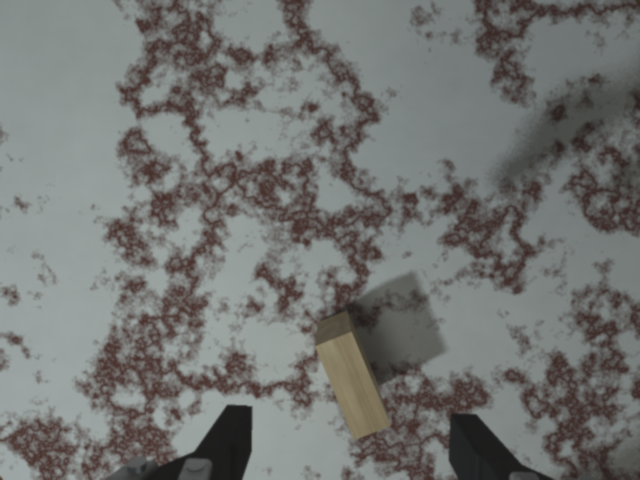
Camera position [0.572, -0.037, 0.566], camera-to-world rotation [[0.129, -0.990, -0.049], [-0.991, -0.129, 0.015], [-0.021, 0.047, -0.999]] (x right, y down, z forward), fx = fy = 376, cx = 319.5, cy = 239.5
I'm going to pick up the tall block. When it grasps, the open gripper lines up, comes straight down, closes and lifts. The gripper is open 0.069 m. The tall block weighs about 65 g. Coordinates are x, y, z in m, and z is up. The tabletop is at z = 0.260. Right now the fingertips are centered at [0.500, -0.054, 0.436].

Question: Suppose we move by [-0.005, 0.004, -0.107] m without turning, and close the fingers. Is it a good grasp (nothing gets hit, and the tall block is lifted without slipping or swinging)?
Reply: No.

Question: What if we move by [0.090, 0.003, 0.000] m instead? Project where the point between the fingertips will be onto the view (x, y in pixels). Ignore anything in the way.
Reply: [376, 175]

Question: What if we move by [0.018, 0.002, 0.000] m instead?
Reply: [352, 381]
